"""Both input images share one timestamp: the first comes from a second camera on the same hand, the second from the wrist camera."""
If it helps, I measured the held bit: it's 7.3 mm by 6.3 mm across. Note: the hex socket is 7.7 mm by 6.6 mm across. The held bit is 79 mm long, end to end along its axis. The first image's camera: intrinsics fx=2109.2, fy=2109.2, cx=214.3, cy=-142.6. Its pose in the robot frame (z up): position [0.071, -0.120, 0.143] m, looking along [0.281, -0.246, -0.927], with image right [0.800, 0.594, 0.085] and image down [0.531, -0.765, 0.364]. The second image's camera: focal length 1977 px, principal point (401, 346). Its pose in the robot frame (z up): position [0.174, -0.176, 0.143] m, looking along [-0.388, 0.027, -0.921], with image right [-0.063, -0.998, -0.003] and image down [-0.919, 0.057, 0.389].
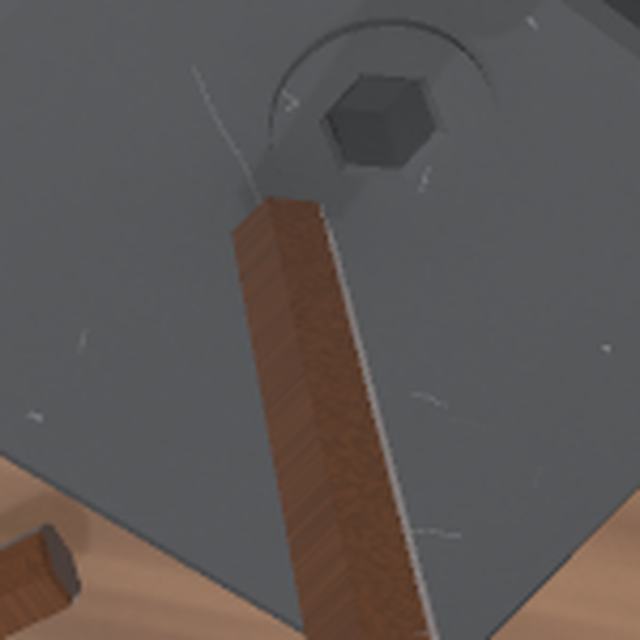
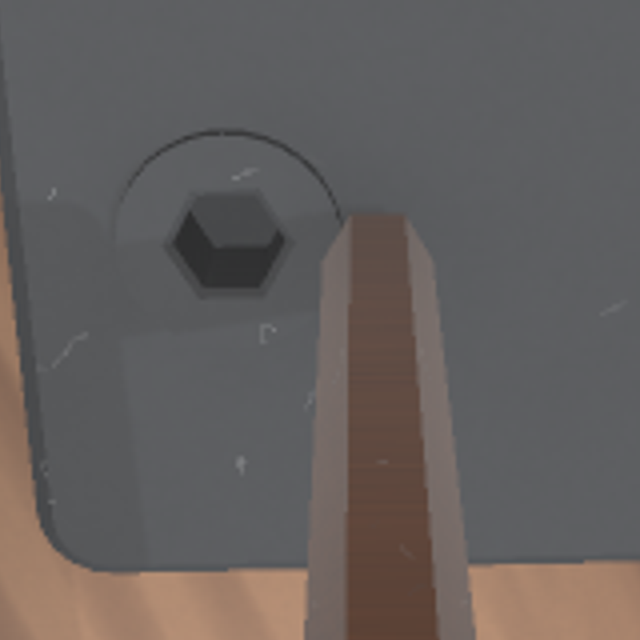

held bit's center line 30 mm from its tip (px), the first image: (351, 544)
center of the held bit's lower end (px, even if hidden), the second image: (377, 258)
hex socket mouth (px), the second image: (228, 244)
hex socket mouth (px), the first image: (383, 127)
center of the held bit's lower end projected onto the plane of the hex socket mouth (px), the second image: (377, 252)
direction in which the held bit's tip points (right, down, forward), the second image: [-0.02, -0.36, 0.93]
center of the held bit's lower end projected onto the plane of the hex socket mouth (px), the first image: (281, 225)
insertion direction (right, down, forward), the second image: [0.00, -0.39, 0.92]
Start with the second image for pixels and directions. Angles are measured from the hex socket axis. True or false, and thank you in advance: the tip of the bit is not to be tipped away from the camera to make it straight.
True
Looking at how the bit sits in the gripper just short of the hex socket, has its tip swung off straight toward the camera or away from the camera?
Its tip has swung 2.2° away from the camera.
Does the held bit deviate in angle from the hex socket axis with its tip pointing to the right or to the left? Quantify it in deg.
left, 1.1°
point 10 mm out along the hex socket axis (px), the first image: (408, 204)
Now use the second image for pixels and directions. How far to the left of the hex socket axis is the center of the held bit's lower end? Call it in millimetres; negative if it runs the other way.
-10
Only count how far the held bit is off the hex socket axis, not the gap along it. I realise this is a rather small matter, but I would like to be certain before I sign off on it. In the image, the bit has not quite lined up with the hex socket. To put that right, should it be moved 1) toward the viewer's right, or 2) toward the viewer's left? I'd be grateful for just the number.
2
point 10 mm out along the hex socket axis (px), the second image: (215, 299)
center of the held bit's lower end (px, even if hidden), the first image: (283, 235)
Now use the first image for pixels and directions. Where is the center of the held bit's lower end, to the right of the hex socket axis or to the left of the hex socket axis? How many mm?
left, 8 mm
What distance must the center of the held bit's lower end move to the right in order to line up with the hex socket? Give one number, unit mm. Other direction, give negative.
8
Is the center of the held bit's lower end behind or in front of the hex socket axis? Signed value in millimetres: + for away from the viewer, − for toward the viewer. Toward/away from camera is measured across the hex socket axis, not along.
5
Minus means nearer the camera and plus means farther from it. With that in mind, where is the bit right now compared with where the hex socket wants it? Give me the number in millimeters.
+5 mm
